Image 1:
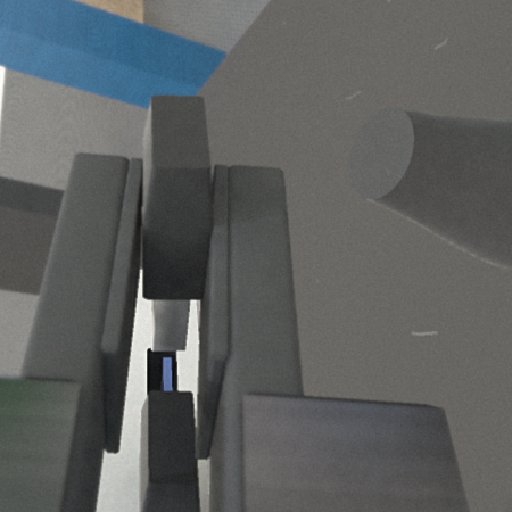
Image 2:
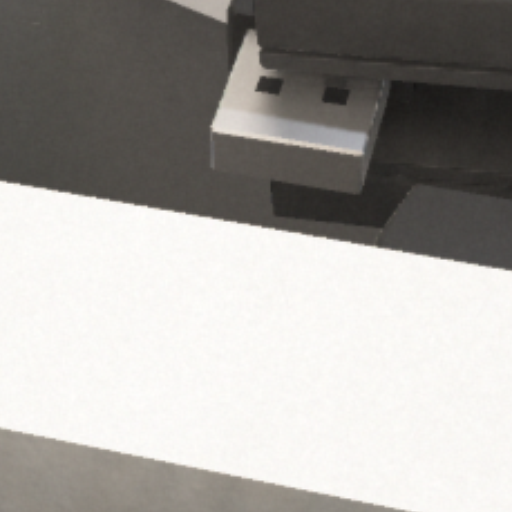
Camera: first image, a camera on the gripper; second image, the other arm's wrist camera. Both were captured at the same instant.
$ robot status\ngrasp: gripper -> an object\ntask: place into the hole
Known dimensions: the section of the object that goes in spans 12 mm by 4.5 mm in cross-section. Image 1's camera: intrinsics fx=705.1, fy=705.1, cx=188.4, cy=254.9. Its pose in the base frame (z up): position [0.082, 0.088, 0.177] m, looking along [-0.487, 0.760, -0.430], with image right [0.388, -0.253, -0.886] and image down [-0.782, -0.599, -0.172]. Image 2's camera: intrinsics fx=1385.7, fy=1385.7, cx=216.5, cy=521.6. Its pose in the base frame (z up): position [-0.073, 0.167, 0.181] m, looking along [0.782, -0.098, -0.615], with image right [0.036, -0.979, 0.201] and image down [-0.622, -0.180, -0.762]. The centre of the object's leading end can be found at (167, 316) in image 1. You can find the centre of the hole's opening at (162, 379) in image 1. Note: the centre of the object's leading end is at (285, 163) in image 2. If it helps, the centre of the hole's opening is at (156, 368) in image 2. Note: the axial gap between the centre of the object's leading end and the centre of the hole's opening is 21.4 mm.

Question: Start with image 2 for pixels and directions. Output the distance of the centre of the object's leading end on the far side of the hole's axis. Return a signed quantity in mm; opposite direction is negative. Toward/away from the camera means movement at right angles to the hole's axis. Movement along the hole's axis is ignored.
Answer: -1.3

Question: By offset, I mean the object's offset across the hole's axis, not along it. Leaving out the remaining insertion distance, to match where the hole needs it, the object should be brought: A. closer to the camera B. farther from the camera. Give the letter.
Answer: B
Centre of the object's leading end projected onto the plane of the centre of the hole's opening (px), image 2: (214, 377)
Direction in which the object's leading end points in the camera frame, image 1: [-0.06, 0.69, 0.72]
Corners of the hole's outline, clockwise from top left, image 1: (146, 347), (176, 348), (179, 413), (146, 413)
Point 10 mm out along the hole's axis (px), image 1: (165, 341)

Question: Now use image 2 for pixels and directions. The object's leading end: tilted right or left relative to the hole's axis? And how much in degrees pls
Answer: 0°
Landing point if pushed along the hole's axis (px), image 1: (161, 402)

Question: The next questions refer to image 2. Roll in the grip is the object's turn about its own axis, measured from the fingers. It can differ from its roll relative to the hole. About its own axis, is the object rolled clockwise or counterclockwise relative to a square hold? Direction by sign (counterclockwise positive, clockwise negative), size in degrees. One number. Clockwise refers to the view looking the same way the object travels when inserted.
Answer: 5

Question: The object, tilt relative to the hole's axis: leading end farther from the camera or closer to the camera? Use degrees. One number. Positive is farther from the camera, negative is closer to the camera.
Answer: 0

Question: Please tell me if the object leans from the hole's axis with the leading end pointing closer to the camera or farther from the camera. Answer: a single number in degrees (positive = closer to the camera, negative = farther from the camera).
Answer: 0

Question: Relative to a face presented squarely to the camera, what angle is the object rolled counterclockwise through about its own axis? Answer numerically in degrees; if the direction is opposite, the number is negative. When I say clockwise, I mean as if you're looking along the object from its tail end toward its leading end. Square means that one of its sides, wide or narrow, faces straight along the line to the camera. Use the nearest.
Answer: -12
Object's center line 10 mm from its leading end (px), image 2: (313, 76)
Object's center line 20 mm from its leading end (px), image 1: (174, 206)
